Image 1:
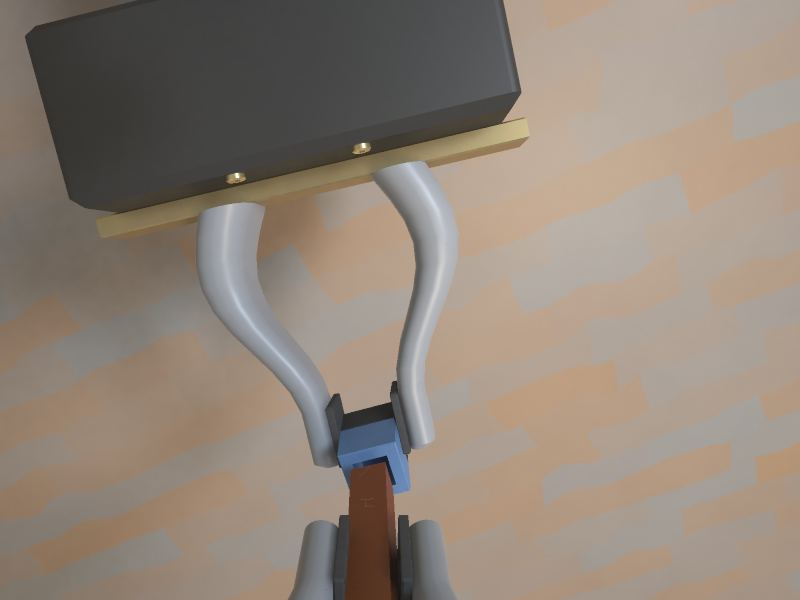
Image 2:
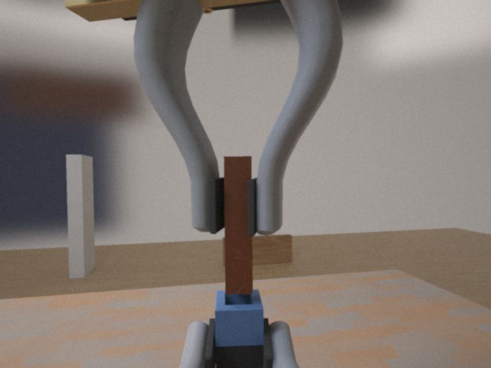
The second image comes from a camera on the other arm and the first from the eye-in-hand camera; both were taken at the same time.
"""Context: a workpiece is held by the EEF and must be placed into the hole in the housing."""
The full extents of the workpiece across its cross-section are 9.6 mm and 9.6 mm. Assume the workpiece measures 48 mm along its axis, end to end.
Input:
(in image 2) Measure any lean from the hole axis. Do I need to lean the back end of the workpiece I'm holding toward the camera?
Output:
Yes.
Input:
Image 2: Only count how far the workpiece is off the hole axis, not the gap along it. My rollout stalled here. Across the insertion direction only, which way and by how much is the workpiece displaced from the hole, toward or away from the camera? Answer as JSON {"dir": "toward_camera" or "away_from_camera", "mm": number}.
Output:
{"dir": "toward_camera", "mm": 1.4}
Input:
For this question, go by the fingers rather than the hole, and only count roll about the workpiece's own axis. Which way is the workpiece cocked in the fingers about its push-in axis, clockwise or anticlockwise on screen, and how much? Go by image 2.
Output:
anticlockwise, 15°
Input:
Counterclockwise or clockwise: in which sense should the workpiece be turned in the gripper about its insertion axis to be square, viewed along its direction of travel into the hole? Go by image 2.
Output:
Clockwise
